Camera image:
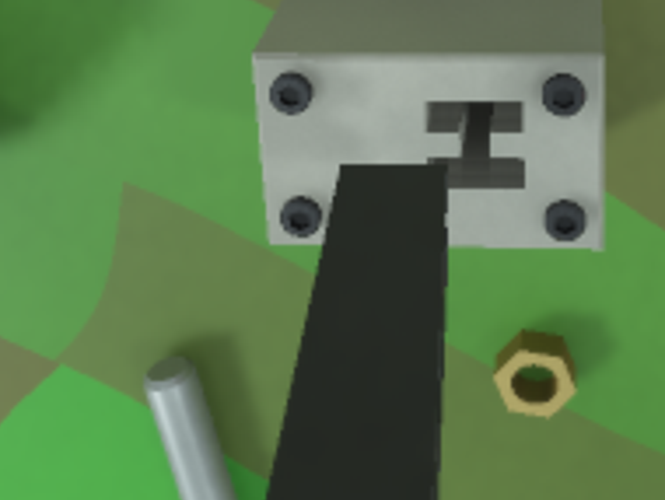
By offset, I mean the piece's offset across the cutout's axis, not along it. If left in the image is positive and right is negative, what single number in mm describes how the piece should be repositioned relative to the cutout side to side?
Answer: -8.7 mm
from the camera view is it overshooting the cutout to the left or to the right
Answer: to the left
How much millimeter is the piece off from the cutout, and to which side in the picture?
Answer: 8.7 mm to the left
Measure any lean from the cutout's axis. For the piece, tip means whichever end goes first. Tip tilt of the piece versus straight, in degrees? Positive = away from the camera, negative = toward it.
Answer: +4.9°
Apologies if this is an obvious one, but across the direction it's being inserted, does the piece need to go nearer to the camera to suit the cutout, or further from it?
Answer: nearer
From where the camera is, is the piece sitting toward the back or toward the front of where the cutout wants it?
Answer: back
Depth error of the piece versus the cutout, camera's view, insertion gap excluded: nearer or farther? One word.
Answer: farther
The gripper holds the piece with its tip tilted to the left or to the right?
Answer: The tip is tilted to the left.
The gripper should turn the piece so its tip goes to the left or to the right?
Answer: So the tip goes to the right.
